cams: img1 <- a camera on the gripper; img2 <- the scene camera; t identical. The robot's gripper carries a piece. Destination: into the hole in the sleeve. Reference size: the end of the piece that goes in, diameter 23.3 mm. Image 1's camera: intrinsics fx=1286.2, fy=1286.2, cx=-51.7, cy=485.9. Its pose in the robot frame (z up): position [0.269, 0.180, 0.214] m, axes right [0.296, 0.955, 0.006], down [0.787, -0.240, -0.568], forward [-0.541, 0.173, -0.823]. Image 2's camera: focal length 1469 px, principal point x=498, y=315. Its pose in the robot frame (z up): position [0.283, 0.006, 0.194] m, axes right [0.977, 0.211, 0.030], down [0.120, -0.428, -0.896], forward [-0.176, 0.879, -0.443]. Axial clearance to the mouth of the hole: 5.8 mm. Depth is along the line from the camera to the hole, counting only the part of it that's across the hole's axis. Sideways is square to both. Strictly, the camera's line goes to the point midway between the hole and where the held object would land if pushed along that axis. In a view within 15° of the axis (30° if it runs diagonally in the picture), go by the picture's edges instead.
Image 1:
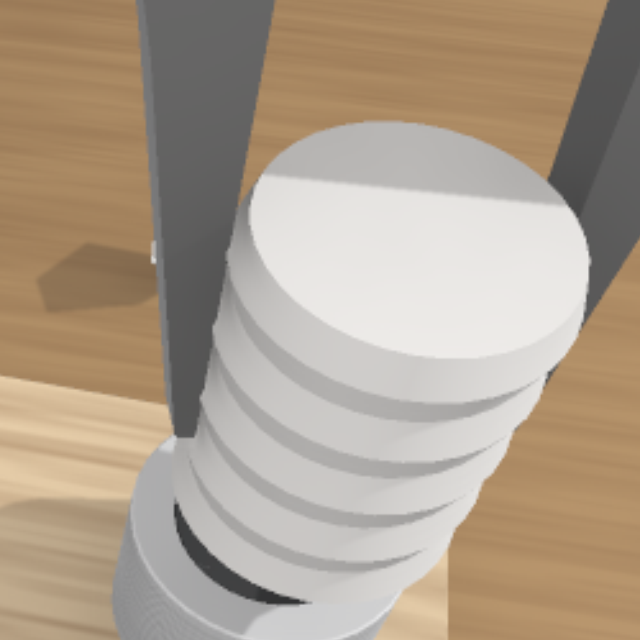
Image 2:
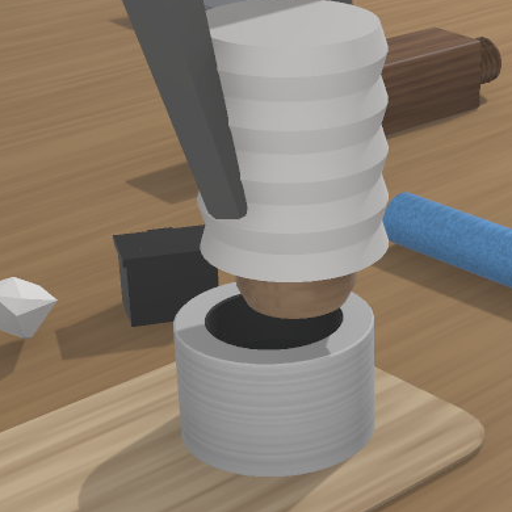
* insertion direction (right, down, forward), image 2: [-0.03, 0.90, 0.44]
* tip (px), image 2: x=297, y=296

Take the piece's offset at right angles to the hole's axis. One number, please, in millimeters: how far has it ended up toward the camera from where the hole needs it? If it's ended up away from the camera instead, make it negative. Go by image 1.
+4.2 mm
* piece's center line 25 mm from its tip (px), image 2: x=292, y=176
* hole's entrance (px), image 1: x=271, y=520
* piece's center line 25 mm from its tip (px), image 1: x=340, y=414
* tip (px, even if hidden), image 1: x=292, y=528
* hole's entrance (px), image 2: x=274, y=318
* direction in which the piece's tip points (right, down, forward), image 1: [-0.01, 0.57, 0.82]
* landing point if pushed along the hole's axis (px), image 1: x=283, y=551
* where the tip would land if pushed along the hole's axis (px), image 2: x=297, y=322
